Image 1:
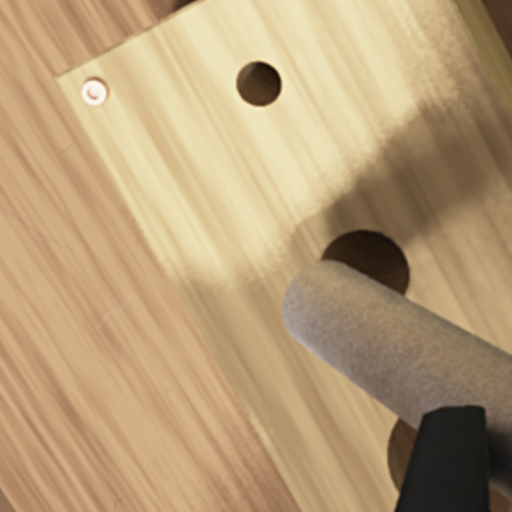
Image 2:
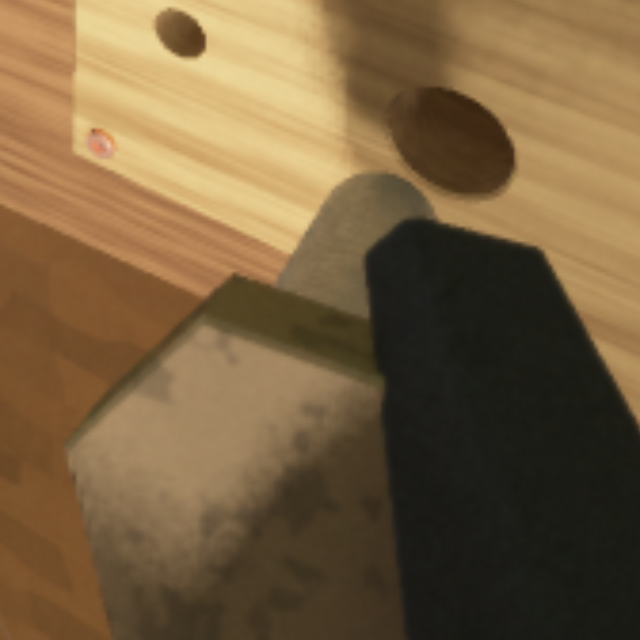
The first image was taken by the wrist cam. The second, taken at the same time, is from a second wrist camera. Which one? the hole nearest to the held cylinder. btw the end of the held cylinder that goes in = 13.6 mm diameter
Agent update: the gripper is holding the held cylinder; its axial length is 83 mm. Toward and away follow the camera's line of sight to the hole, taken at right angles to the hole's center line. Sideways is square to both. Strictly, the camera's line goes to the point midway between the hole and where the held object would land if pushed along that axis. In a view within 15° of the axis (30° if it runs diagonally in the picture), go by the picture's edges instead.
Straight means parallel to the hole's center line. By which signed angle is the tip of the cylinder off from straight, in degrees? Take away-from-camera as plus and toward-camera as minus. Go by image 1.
+17.3°
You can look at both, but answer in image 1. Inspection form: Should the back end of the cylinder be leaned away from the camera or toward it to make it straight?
The back end should be leaned 17.3° away from the camera.
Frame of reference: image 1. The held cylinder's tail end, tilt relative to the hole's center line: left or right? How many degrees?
Right, 29.5°
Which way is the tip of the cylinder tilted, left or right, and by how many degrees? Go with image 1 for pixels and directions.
Left, 29.5 degrees
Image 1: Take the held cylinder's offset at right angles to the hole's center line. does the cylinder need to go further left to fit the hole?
no
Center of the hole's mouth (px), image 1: (363, 275)
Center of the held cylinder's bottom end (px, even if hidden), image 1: (319, 300)
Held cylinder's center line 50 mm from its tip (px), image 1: (496, 414)
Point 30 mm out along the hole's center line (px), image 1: (337, 351)
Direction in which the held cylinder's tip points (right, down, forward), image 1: [-0.50, -0.07, 0.86]
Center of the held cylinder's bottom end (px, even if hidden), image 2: (379, 227)
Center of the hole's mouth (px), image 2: (448, 144)
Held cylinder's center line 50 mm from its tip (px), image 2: (322, 364)
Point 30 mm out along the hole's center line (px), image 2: (341, 312)
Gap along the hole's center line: 12 mm
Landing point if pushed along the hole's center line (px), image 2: (421, 164)
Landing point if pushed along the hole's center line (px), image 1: (331, 272)
